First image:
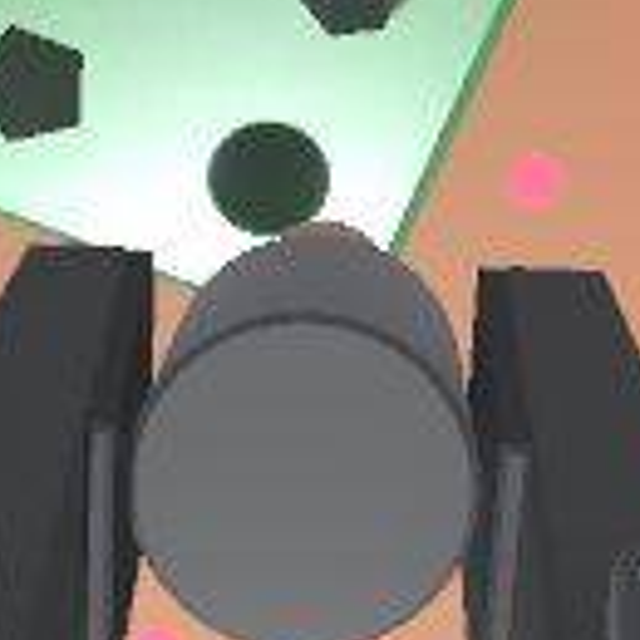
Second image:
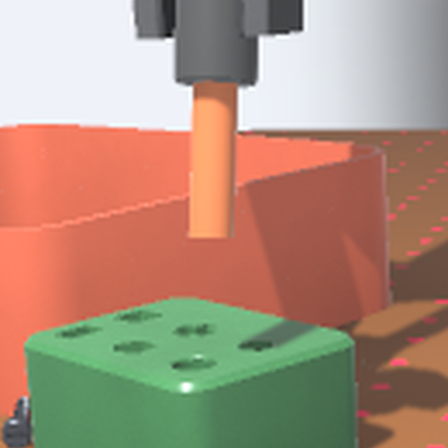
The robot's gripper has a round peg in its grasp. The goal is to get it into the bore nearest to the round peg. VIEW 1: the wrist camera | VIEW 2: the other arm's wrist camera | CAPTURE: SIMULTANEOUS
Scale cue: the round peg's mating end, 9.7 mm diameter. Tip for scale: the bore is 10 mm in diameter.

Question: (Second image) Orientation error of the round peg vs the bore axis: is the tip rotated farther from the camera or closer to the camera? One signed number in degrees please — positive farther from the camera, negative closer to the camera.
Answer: -11
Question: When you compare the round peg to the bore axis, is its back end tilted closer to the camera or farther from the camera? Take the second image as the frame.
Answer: Farther
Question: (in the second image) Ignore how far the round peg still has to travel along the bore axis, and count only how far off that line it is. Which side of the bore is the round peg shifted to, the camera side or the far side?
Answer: The camera side, 1.1 mm.
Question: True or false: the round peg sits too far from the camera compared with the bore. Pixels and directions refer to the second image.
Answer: False
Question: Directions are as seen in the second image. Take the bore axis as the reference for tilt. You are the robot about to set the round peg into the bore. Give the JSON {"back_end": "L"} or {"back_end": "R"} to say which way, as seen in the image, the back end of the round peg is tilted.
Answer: {"back_end": "R"}
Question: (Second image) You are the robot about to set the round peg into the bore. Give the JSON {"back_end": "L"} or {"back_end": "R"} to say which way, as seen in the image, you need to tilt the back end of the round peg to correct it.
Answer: {"back_end": "L"}
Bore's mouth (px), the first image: (268, 179)
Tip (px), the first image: (326, 283)
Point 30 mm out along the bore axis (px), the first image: (253, 314)
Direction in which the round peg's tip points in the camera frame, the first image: [0.04, -0.21, 0.98]
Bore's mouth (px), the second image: (193, 363)
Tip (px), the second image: (211, 237)
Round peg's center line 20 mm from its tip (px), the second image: (213, 144)
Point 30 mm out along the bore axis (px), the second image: (184, 229)
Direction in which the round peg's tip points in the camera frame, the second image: [-0.03, 0.99, 0.15]
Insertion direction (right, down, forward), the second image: [0.08, 0.94, 0.33]
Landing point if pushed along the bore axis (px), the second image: (219, 363)
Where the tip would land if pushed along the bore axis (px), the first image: (331, 160)
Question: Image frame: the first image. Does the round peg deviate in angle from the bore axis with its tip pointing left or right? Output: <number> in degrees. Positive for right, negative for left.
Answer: 1
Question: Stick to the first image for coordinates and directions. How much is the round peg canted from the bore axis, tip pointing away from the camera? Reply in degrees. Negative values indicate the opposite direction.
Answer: 12
